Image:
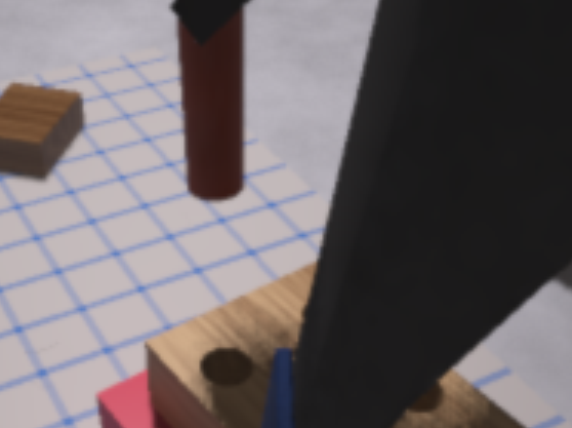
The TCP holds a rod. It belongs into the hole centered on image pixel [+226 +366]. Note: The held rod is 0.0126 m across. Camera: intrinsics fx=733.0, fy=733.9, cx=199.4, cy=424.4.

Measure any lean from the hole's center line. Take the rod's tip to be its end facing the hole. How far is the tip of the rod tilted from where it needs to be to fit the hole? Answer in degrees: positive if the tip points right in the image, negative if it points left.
+3°
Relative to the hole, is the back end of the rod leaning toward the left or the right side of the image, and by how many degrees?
Toward the left side, 3 degrees
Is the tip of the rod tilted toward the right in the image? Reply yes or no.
yes
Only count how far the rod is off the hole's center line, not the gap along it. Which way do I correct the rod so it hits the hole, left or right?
right
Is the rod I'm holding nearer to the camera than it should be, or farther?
It's farther than it should be.
